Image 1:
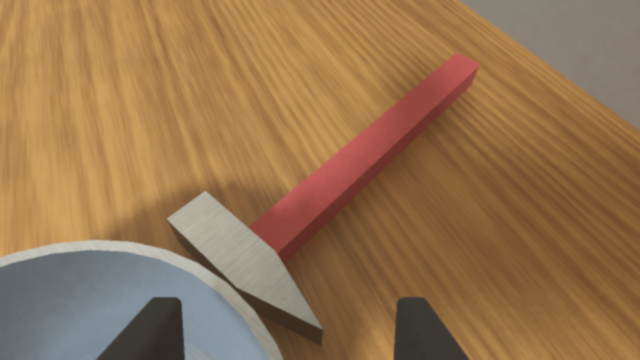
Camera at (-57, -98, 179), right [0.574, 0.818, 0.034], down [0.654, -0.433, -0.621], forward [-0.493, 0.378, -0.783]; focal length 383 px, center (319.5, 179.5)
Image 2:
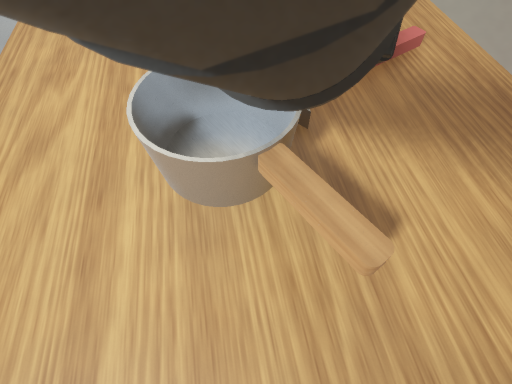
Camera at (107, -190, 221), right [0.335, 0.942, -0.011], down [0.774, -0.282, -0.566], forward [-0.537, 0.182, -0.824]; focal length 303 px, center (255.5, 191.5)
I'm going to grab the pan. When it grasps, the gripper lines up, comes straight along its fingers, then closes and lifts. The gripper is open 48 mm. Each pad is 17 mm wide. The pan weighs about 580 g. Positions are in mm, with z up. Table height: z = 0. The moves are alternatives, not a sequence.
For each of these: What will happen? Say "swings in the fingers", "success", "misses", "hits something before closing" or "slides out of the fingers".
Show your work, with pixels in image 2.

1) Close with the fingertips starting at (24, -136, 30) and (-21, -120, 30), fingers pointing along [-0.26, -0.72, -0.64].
Open fingertips: (291, 233) and (287, 178)
Their height above the table: 30 mm
Way in: a finger hits the pan at (363, 217).
Answer: hits something before closing

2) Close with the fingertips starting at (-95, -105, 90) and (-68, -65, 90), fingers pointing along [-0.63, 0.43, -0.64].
Open fingertips: (273, 53) and (337, 62)
Their height above the table: 90 mm
Way in: clear.
Between the pads: nothing. They close 21 mm to the side of it.
Answer: misses
